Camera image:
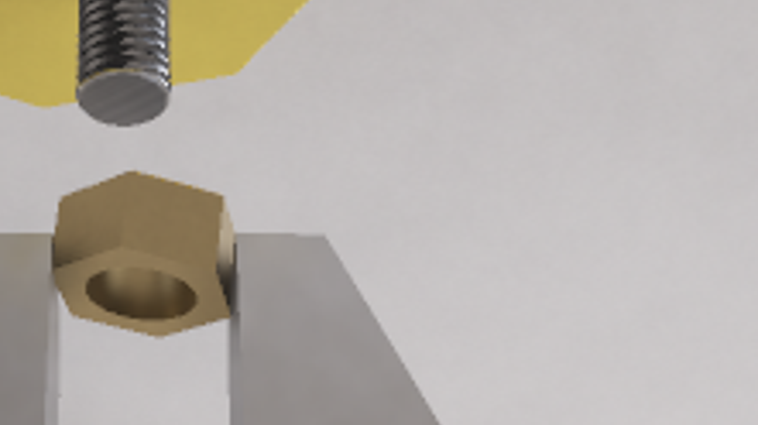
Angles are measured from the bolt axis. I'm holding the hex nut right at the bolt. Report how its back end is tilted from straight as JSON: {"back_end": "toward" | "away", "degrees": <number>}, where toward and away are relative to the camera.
{"back_end": "away", "degrees": 3}

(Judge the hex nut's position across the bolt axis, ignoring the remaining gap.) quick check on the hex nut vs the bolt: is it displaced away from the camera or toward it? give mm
toward the camera, 2 mm

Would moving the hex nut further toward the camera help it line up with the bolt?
No

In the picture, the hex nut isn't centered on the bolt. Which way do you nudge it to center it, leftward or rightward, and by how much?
Leftward, 2 mm

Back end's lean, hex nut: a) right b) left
b

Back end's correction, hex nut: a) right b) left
a
